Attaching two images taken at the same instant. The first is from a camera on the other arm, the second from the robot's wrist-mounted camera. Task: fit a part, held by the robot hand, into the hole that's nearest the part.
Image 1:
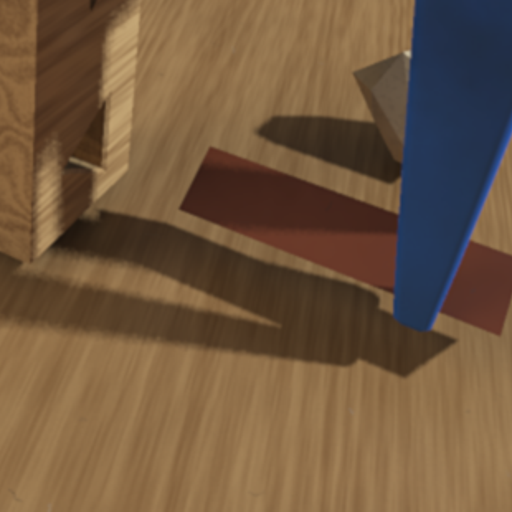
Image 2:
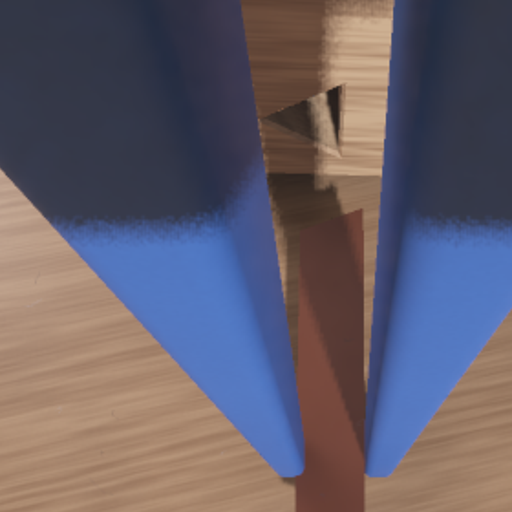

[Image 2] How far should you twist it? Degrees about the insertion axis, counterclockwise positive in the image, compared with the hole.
-3
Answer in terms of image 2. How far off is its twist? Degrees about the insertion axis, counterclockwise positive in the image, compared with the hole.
+3
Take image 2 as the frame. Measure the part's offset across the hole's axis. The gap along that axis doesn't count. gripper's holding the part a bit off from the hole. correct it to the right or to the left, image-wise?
to the left
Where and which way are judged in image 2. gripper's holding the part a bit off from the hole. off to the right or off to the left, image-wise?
to the right
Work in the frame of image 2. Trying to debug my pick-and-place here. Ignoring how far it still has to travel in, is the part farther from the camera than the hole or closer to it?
Farther
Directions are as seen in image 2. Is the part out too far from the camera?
Yes
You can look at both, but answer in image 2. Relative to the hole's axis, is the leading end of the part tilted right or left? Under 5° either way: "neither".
neither
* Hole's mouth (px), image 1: (93, 145)
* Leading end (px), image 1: (197, 186)
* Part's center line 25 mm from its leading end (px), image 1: (300, 225)
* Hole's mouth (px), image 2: (314, 122)
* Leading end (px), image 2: (341, 230)
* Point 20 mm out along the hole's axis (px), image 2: (313, 198)
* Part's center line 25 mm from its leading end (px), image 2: (341, 331)
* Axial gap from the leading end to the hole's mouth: 24.1 mm
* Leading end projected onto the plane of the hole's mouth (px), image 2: (341, 140)
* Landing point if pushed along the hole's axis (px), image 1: (106, 151)
